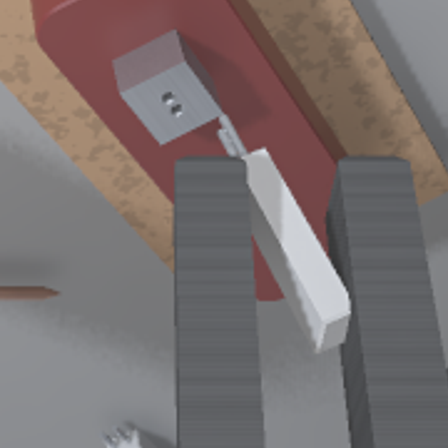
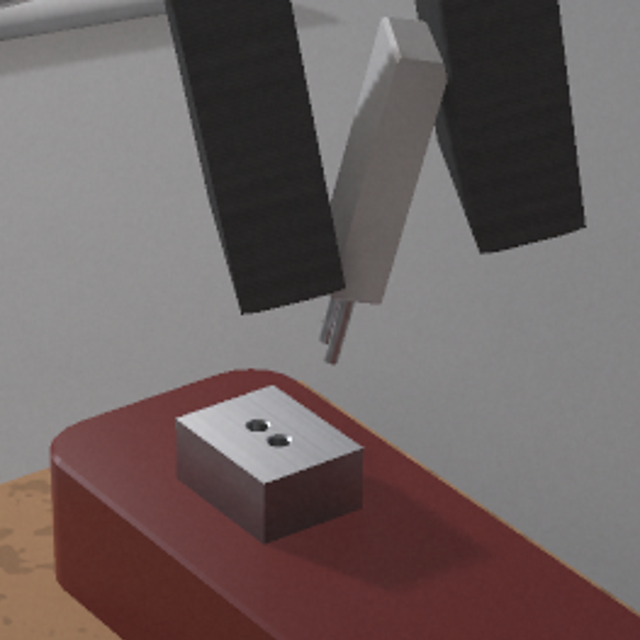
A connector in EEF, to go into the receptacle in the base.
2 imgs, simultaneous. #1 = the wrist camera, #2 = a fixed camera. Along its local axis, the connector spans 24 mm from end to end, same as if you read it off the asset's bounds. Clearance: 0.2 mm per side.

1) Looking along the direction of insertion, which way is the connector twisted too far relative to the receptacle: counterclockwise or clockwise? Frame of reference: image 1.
clockwise
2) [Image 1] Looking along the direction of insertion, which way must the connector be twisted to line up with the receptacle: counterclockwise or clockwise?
counterclockwise
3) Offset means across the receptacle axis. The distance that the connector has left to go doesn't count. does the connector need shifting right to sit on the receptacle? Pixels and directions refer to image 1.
no
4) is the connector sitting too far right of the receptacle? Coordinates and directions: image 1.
yes
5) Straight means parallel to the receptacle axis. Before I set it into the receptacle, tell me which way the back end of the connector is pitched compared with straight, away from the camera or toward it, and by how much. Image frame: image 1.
Away from the camera by 8°
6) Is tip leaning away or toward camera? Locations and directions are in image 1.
toward
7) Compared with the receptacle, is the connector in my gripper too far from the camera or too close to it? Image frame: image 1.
It's too close to the camera.
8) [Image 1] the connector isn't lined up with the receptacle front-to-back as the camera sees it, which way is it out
forward, toward the camera
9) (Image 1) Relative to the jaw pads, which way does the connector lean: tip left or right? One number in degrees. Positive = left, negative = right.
+23
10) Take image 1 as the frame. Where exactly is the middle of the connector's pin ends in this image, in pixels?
(222, 124)
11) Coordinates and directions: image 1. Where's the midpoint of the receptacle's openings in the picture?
(172, 104)
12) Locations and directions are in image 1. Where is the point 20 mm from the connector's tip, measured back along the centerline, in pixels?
(313, 291)
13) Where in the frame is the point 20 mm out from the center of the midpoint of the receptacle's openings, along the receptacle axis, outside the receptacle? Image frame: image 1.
(215, 263)
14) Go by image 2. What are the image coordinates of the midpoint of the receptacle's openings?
(268, 433)
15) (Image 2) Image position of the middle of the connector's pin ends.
(328, 350)
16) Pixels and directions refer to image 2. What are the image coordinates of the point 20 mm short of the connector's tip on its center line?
(400, 97)
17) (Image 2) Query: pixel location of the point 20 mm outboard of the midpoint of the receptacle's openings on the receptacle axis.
(268, 171)
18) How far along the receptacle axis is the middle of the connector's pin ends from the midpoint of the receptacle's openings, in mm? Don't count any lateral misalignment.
5.2 mm
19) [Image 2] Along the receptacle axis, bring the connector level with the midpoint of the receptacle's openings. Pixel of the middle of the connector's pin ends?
(327, 415)
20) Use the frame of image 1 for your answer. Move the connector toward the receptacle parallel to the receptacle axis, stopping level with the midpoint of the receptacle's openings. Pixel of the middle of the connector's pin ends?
(210, 87)
